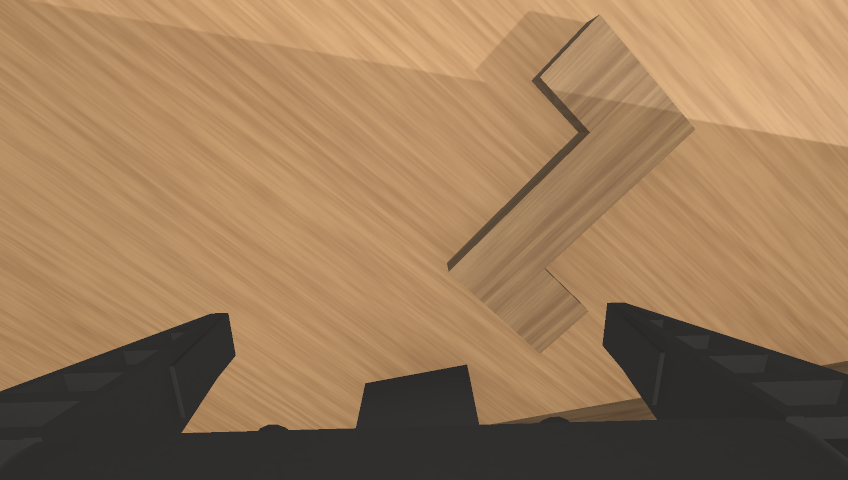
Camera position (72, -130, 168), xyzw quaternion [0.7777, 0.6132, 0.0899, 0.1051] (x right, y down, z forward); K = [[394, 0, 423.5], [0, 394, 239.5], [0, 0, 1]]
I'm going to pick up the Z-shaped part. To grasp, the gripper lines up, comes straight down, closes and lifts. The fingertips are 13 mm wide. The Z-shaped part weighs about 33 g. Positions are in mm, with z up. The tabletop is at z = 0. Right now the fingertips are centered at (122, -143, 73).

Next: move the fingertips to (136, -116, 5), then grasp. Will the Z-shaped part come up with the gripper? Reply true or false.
true

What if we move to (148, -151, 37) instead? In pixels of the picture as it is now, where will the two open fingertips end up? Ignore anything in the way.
(279, 351) and (545, 344)

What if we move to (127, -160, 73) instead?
(178, 364) and (542, 354)

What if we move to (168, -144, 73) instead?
(283, 469) and (616, 460)

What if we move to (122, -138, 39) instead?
(290, 281) and (574, 274)

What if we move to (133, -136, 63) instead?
(284, 344) and (615, 335)

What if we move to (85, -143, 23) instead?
(259, 177) and (531, 170)
